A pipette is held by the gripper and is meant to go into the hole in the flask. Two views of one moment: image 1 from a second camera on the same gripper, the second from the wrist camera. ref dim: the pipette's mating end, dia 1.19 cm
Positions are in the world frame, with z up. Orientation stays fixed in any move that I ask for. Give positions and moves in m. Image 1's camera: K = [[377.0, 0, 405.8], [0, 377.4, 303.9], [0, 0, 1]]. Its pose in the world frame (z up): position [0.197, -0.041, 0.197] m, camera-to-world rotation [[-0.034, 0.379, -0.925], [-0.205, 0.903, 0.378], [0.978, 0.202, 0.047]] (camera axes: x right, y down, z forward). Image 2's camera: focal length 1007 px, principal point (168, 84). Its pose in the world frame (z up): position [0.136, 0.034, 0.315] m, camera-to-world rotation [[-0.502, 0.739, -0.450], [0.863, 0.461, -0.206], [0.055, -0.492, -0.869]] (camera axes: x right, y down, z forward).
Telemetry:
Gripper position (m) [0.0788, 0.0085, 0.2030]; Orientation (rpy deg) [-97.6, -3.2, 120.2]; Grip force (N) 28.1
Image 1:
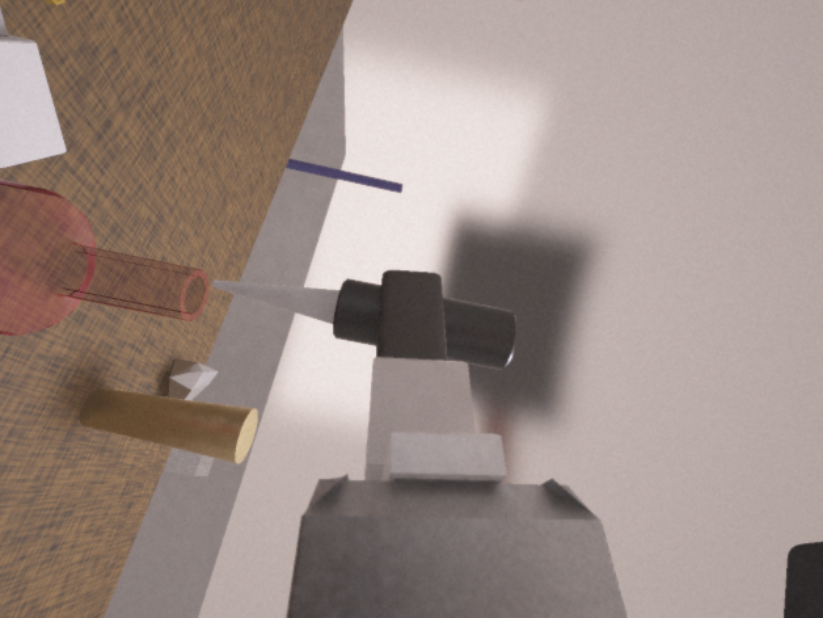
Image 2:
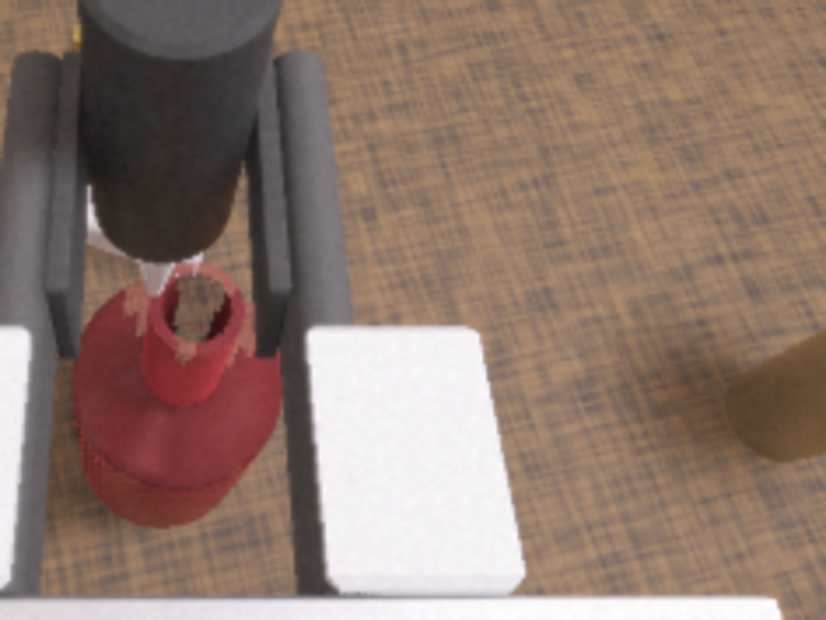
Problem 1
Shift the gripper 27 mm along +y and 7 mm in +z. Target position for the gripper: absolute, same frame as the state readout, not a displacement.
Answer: [0.0788, 0.0355, 0.2100]
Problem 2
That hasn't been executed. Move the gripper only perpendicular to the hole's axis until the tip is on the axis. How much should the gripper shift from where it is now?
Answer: [-0.0037, 0.0074, 0.0000]
